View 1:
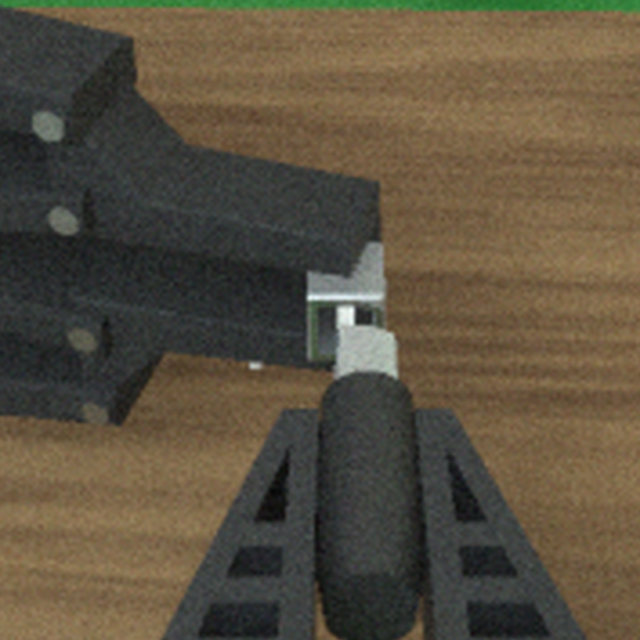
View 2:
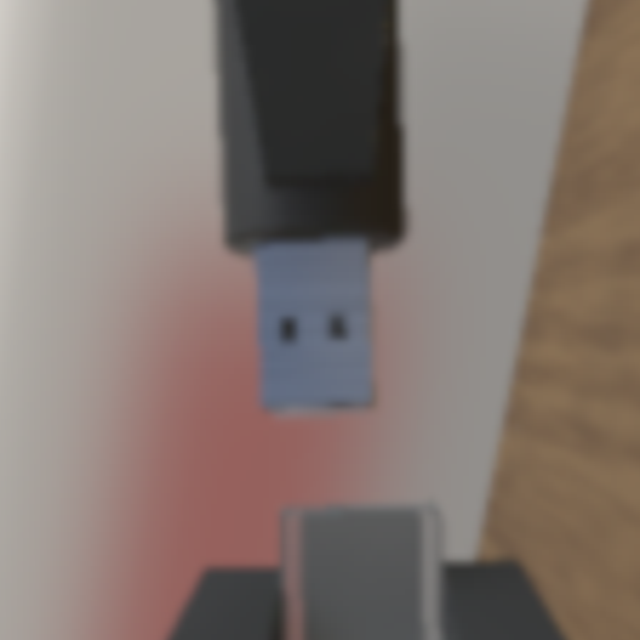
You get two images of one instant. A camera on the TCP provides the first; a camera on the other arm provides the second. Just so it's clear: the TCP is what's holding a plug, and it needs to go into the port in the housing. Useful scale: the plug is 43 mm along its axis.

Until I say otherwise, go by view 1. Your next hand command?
Turn the plug 5 deg counterclockwise, as seen from its back end. Move the plug 2.5 mm left and 2.6 mm to the far side. Then slide it straight in.

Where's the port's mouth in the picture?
(345, 329)

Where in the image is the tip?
(364, 348)

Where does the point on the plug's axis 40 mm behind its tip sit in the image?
(370, 589)

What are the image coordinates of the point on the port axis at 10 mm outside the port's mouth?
(346, 377)

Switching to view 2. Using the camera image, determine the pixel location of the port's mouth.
(360, 508)

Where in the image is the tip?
(321, 411)

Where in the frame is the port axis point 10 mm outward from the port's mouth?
(356, 370)

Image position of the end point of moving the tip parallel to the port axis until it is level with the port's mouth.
(324, 510)

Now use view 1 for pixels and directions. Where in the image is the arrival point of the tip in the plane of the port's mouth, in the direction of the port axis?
(363, 314)
